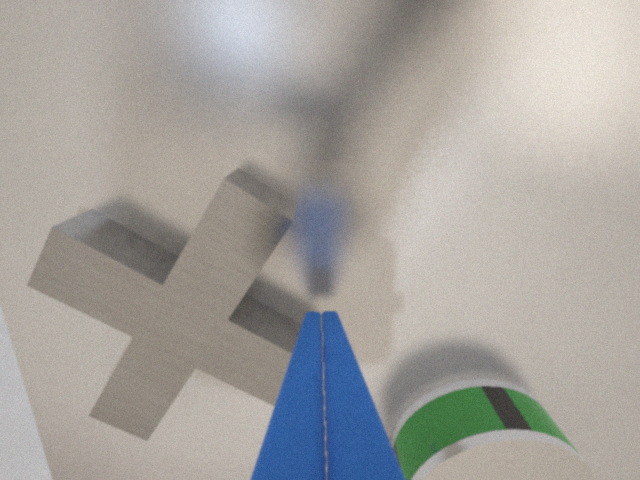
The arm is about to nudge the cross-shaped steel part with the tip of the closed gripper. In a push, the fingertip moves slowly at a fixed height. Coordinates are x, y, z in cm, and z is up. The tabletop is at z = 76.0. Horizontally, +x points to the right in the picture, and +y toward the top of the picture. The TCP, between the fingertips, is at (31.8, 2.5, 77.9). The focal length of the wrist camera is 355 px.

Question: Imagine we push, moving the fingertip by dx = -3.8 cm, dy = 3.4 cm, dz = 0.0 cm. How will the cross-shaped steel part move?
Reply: It slides, and turns counterclockwise by about 20° (seen from above).

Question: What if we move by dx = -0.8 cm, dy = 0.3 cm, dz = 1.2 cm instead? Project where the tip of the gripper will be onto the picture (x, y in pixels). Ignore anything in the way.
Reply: (300, 340)

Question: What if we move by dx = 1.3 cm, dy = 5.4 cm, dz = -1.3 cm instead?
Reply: (353, 190)

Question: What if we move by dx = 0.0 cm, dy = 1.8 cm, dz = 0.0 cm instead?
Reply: (321, 287)
